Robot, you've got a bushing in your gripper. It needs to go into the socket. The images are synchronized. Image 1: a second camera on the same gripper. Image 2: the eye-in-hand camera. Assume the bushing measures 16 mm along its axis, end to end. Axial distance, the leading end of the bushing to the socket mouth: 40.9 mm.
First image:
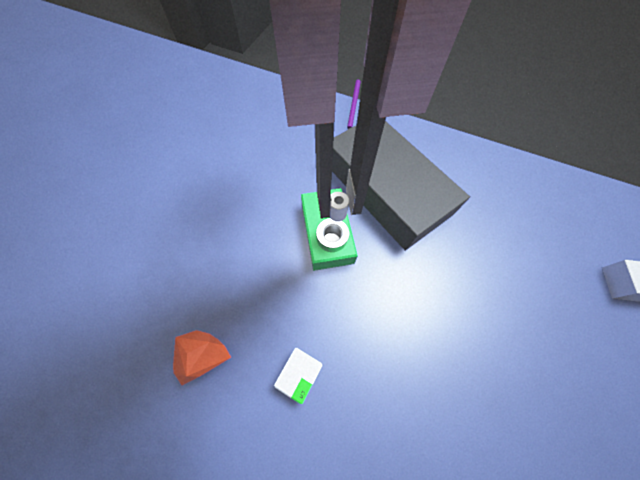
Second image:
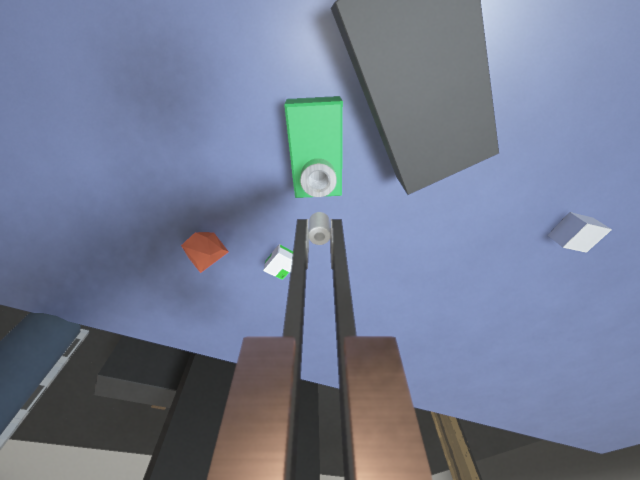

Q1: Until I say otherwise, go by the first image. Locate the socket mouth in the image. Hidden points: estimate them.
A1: (332, 232)
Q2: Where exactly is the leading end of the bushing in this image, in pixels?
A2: (337, 213)
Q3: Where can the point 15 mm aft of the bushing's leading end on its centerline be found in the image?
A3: (338, 201)
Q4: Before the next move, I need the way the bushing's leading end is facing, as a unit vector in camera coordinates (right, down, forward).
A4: [0.01, 0.41, 0.91]
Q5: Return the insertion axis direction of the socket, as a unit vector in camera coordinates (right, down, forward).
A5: [-0.02, 0.42, 0.91]
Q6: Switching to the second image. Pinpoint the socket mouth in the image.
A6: (318, 181)
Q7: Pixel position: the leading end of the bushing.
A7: (319, 220)
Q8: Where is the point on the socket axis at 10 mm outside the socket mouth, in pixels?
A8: (318, 187)
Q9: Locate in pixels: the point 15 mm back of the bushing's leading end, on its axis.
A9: (319, 235)
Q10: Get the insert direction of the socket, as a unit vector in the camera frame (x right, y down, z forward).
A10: [-0.03, -0.61, 0.79]
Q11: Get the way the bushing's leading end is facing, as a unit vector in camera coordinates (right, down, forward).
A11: [0.00, -0.61, 0.80]
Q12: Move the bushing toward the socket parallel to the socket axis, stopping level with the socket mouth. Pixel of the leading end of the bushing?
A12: (317, 189)
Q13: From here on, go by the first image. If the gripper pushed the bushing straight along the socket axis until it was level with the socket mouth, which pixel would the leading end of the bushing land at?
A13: (333, 240)
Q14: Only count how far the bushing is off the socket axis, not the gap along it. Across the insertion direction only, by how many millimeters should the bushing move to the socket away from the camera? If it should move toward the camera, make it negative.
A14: +6.5 mm
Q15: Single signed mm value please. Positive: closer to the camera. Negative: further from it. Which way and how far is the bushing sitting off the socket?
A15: 6.5
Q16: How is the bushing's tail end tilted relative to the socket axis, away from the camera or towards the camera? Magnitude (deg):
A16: 0 degrees
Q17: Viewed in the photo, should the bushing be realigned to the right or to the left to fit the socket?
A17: Left
